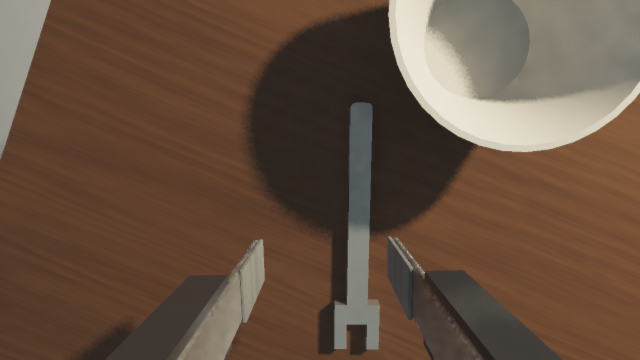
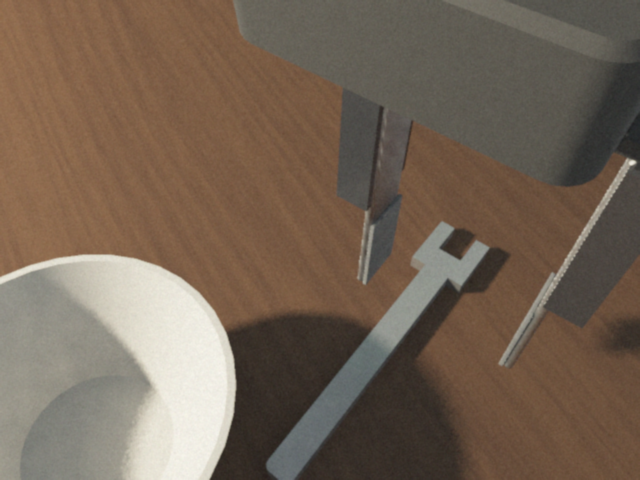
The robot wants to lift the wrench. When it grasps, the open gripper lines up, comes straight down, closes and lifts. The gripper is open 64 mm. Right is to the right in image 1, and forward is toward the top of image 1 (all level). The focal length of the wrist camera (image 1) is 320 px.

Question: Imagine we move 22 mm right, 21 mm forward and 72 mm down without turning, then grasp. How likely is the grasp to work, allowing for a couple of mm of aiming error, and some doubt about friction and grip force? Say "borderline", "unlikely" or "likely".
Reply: likely

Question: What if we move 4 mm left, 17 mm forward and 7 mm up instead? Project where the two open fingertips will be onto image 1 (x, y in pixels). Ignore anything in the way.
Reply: (253, 231) and (383, 228)

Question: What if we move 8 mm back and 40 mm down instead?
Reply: (275, 249) and (374, 247)

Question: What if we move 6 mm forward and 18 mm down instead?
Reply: (269, 238) and (381, 235)
